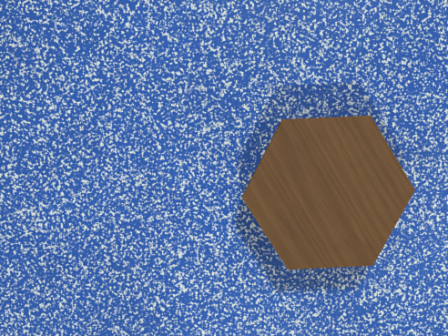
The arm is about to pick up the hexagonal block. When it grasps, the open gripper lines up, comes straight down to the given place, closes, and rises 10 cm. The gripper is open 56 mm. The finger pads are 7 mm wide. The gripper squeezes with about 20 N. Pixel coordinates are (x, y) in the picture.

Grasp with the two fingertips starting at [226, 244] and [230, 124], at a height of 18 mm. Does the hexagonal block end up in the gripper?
No.
